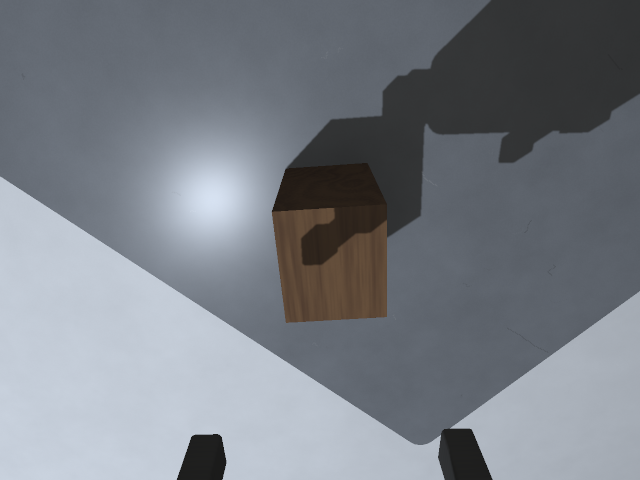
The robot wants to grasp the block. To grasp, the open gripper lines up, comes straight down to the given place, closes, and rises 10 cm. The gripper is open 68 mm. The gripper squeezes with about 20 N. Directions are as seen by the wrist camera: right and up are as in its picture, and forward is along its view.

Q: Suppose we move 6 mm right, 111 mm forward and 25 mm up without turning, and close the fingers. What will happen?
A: The fingers miss it, and close on air.
